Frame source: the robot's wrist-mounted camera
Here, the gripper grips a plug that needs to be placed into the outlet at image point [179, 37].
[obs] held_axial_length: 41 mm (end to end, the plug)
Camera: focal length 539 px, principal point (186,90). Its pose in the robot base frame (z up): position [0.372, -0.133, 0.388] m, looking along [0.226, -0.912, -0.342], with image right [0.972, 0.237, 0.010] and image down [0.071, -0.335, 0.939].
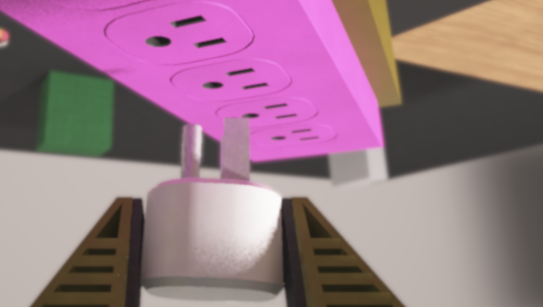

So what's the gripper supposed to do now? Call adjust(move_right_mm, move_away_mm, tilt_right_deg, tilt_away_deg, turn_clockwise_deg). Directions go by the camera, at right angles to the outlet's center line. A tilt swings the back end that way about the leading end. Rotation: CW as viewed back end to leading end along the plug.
adjust(-8.3, -18.0, 3, 7, -25)
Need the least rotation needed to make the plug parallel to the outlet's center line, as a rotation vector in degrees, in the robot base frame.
[6, 5, 0]
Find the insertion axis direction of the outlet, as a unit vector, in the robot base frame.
[0.00, 0.00, -1.00]
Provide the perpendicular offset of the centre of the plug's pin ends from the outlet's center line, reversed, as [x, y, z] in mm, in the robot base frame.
[-12.7, 15.2, 0.0]
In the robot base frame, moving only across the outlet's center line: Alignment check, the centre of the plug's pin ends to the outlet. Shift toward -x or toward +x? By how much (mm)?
12.7 mm -x
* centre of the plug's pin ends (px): (214,127)
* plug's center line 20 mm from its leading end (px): (213,202)
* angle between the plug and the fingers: 16°
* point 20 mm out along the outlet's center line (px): (180,116)
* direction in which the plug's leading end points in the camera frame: [0.05, -0.89, 0.46]
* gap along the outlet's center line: 17.5 mm
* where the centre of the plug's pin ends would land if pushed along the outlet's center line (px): (213,65)
